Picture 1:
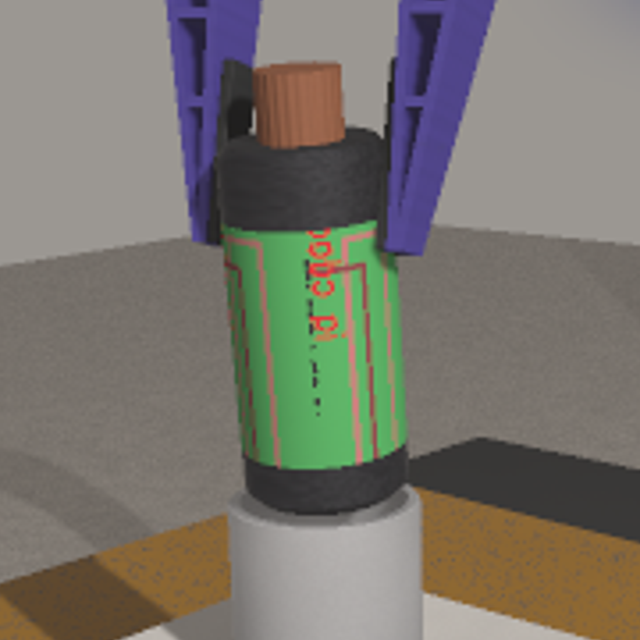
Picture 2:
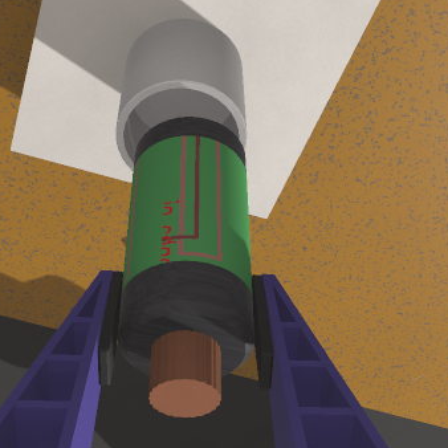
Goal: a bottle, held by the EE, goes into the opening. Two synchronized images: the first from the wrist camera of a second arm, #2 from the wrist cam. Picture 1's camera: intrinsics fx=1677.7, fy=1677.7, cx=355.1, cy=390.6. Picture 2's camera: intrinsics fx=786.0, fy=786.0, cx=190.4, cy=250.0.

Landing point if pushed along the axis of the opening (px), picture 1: (328, 505)
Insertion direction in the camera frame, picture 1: [0.03, 0.97, 0.23]
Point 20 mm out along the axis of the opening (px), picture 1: (320, 392)
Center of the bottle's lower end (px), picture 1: (327, 488)
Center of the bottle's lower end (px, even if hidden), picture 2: (190, 156)
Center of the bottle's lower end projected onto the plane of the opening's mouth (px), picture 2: (190, 149)
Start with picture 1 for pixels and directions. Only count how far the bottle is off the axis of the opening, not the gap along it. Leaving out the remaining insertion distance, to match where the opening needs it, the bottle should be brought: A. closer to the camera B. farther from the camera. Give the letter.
B
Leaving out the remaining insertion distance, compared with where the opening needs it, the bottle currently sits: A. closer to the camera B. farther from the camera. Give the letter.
A
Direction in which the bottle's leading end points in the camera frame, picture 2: [0.01, -0.74, 0.67]
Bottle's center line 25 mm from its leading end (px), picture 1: (317, 357)
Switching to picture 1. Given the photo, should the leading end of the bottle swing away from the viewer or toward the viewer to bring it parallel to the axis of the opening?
Toward
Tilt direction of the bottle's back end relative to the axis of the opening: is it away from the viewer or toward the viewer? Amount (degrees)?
5° toward
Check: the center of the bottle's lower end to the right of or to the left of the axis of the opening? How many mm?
0.8 mm right
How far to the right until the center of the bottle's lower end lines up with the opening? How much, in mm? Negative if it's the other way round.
-0.8
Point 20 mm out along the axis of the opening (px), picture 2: (179, 184)
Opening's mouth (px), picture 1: (323, 498)
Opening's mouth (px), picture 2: (181, 139)
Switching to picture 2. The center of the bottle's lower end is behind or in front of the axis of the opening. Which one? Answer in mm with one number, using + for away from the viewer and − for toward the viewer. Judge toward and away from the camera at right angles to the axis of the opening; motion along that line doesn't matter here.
3.3
